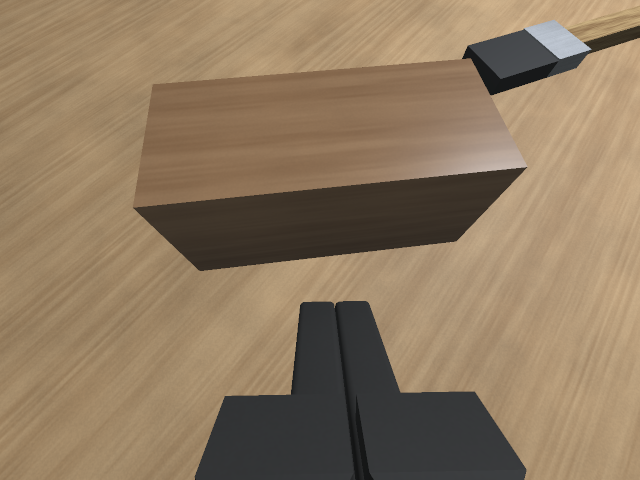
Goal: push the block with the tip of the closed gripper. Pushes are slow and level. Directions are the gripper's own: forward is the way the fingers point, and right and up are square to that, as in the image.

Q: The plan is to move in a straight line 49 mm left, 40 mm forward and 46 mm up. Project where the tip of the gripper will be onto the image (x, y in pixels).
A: (215, 177)

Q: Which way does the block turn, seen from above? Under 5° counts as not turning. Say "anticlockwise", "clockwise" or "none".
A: clockwise

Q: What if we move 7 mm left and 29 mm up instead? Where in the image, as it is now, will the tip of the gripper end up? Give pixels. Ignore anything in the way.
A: (312, 239)

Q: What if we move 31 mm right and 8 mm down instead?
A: (423, 337)
